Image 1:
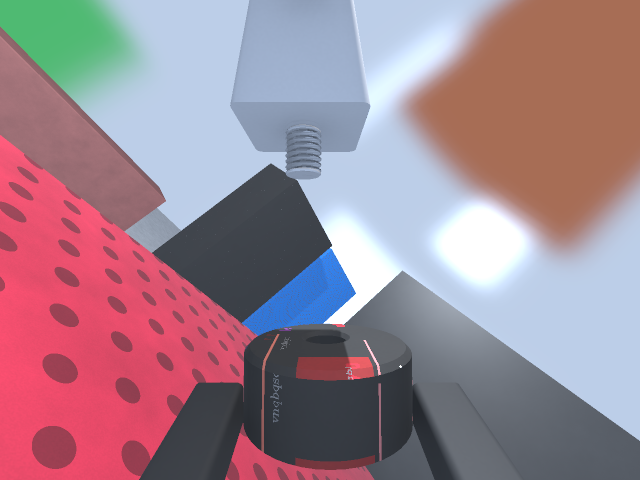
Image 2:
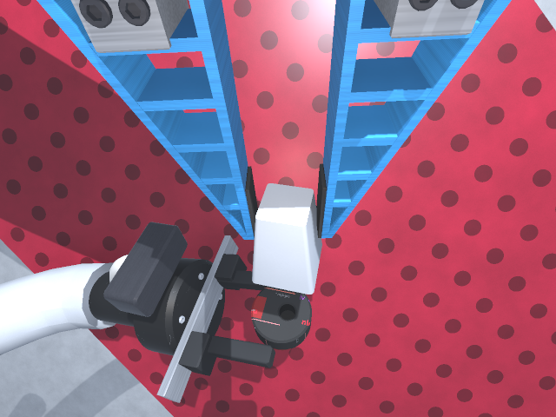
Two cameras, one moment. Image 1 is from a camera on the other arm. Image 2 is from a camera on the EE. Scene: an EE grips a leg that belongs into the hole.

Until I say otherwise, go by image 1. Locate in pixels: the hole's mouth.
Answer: (325,336)
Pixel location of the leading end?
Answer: (303,175)
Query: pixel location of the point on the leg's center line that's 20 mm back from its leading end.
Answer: (303,103)
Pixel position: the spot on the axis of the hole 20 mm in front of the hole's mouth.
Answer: (325,260)
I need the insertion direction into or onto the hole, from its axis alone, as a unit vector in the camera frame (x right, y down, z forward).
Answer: [0.00, 1.00, -0.04]
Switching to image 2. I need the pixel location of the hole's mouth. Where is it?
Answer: (287,311)
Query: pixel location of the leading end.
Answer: (288,272)
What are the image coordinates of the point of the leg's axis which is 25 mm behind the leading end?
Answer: (287,248)
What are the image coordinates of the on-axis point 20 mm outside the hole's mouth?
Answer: (286,298)
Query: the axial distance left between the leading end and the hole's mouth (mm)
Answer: 43.2 mm
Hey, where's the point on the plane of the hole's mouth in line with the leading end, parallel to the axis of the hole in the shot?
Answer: (290,302)
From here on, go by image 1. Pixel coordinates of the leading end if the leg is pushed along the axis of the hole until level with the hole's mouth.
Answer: (303,335)
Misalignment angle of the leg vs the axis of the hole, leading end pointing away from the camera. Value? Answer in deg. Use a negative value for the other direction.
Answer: 0
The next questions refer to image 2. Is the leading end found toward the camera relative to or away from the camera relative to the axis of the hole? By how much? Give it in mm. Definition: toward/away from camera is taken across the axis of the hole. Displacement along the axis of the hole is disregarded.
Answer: away, 5.6 mm
